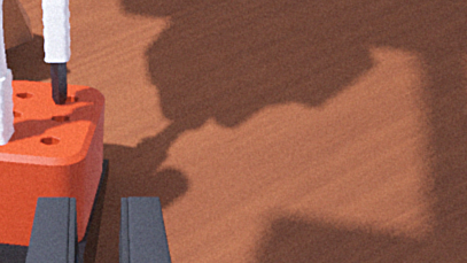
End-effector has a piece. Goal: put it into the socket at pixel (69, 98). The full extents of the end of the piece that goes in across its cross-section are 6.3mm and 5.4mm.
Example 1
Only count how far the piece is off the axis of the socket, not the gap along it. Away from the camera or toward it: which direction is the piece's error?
Toward the camera.

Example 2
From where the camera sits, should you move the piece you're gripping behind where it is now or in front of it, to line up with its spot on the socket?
Behind

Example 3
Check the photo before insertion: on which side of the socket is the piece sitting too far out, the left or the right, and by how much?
The left, 3.4 mm

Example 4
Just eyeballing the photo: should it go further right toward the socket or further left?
It should go further right.

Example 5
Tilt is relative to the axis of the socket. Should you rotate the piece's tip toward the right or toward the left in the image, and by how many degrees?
Toward the left, 3°

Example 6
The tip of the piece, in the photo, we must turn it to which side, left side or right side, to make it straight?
left
